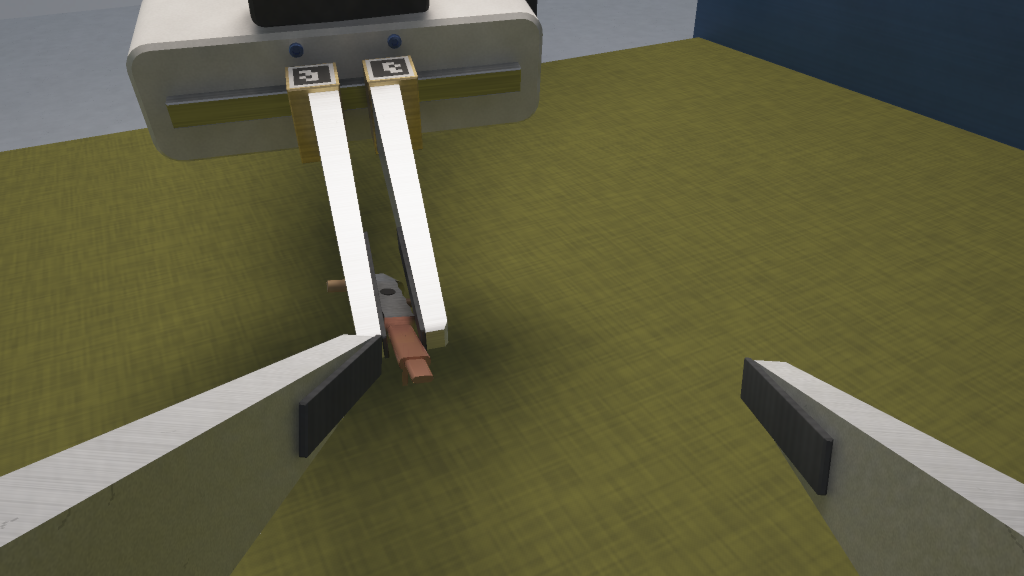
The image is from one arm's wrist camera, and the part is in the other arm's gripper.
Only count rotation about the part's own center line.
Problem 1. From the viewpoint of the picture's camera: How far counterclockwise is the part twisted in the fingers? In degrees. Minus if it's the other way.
-9
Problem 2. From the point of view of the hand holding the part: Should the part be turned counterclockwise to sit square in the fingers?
No
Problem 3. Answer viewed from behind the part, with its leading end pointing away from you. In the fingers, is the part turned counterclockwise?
Yes
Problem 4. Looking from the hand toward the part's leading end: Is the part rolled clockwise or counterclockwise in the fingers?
Counterclockwise
